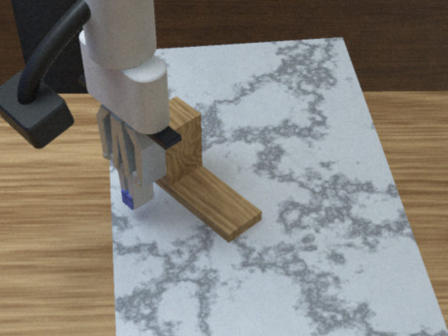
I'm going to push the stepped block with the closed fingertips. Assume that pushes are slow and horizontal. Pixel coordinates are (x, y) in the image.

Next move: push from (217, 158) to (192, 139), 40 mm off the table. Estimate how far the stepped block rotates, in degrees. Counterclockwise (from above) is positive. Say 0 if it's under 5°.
13
